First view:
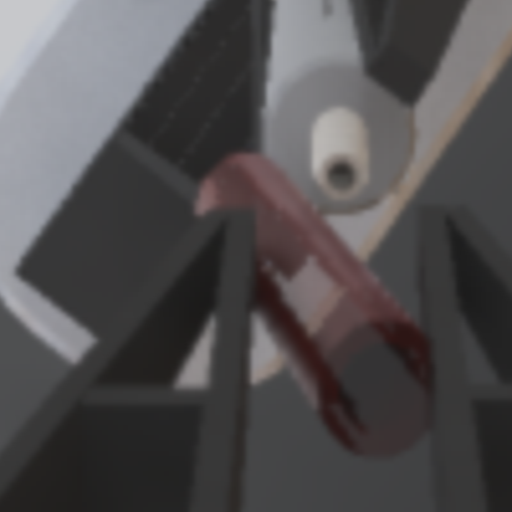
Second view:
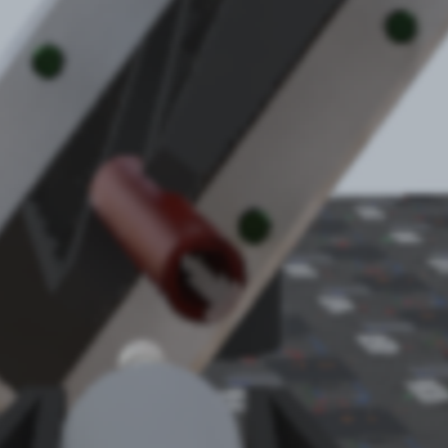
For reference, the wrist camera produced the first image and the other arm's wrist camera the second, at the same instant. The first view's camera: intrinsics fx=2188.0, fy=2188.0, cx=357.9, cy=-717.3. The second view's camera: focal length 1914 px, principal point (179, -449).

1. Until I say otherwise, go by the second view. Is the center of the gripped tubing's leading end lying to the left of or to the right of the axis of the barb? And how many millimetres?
right, 5 mm
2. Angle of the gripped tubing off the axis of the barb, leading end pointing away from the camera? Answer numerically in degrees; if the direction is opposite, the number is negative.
-9
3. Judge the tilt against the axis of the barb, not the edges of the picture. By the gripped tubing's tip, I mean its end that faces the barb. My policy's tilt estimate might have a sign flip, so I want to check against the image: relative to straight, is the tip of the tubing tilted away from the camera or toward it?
The tip is tilted toward the camera.
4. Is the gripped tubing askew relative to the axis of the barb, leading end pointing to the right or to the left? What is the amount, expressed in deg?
right, 8°
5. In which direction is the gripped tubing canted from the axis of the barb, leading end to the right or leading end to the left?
right
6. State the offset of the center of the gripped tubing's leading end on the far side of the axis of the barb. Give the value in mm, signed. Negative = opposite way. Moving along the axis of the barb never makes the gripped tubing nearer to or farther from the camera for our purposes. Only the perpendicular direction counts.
-4
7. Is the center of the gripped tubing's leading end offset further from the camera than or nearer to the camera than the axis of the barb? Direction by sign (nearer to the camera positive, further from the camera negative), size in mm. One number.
4
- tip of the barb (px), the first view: (342, 176)
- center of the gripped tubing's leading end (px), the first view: (245, 203)
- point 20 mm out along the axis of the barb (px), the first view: (346, 250)
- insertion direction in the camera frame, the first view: [-0.02, 0.17, 0.98]
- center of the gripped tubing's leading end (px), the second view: (205, 279)
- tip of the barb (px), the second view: (142, 362)
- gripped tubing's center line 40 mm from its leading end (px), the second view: (126, 192)
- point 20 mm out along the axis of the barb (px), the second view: (133, 260)
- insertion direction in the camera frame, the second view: [0.05, 0.00, -1.00]
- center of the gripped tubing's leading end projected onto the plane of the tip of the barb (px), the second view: (208, 295)
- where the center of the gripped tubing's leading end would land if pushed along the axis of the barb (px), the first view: (246, 192)
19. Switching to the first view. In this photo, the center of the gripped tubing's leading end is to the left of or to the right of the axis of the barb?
left
